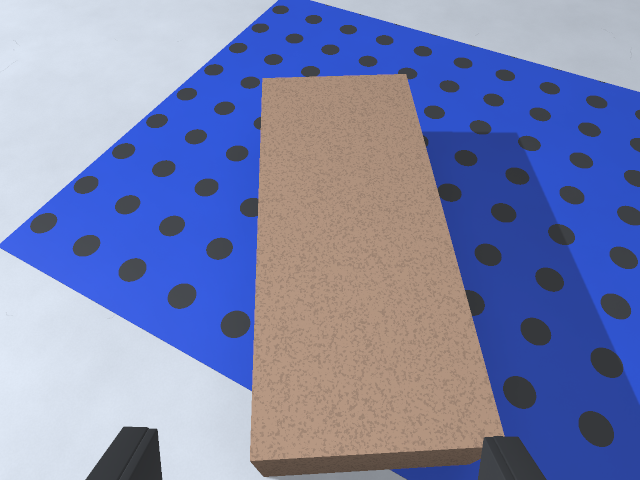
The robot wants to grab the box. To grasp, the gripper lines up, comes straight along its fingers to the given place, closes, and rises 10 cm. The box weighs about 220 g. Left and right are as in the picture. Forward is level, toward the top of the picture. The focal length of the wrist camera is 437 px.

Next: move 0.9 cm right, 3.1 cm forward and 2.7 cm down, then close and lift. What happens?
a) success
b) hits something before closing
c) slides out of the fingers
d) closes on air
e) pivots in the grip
d
